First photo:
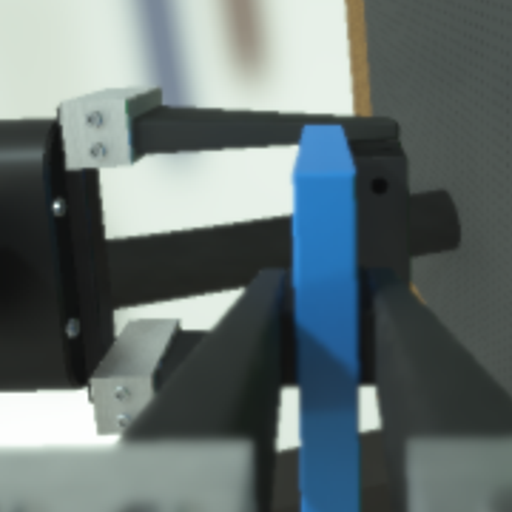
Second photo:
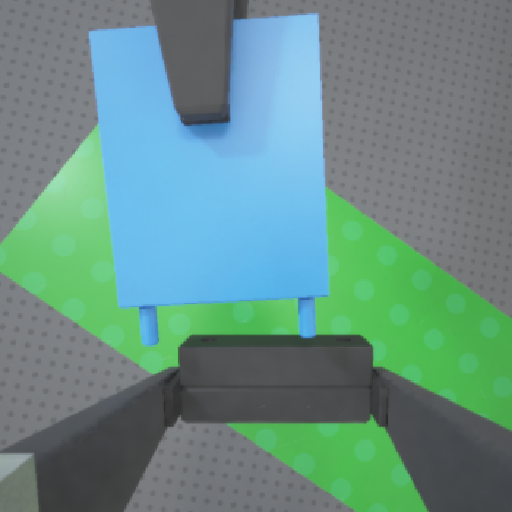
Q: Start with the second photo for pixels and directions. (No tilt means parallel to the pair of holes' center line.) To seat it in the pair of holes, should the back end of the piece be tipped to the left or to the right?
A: right
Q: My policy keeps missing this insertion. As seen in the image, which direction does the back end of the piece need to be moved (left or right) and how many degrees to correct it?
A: Right, 3 degrees
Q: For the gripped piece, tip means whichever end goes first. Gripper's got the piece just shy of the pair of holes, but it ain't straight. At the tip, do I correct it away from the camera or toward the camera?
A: Away
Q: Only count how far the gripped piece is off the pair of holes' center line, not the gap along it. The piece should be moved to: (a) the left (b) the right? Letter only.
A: b
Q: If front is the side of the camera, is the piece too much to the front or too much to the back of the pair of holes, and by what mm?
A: Too much to the front, 13.2 mm.
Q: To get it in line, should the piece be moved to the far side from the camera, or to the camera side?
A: To the far side from the camera, 13.2 mm.
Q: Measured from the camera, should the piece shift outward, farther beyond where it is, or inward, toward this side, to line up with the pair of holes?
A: Outward
